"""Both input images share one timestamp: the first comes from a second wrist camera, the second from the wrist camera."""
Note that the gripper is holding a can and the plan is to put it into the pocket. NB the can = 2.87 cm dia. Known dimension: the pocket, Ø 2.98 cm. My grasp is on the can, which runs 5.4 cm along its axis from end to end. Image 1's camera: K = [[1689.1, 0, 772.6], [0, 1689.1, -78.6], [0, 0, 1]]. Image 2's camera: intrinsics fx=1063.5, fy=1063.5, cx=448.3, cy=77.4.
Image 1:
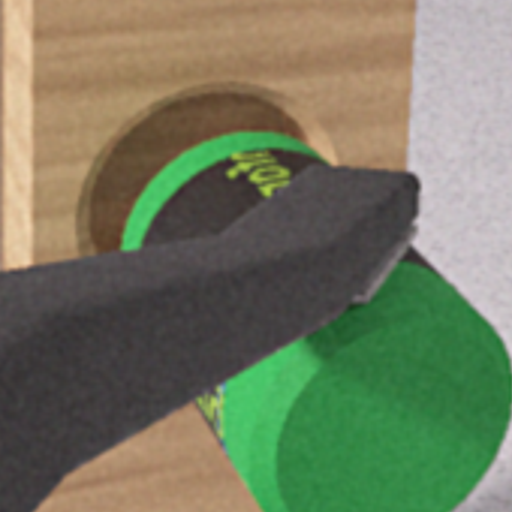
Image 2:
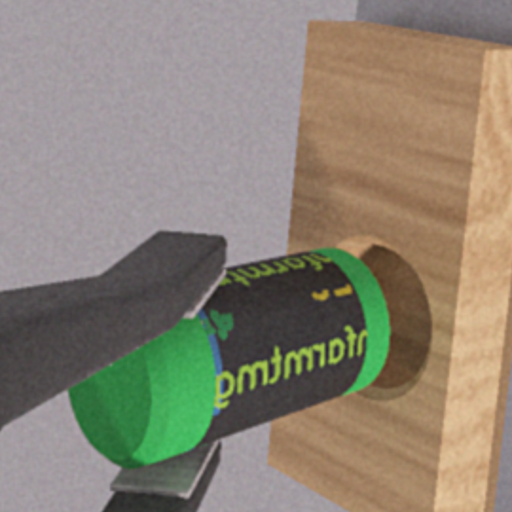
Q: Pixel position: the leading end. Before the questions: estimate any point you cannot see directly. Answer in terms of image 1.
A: (235, 233)
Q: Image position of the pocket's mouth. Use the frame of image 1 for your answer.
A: (212, 205)
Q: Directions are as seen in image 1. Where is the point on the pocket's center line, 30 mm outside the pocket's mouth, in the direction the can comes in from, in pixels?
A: (288, 302)
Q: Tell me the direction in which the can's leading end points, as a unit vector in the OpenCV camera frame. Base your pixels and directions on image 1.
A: [-0.56, -0.23, 0.80]
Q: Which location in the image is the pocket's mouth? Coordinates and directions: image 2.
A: (370, 317)
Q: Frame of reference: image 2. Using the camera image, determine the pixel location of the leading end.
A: (343, 317)
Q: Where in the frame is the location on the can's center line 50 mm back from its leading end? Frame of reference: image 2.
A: (126, 377)
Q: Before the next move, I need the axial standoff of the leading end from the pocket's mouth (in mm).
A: 6.8 mm
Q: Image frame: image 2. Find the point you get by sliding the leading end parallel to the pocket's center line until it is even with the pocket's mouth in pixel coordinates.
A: (367, 310)
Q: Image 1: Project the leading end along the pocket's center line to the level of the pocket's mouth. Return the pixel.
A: (219, 213)
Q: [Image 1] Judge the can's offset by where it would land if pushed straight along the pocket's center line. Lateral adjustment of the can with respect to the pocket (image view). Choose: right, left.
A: Left
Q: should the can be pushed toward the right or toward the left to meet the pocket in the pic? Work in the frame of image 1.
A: toward the left
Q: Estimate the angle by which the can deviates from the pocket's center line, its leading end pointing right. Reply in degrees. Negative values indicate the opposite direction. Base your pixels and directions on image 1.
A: 0
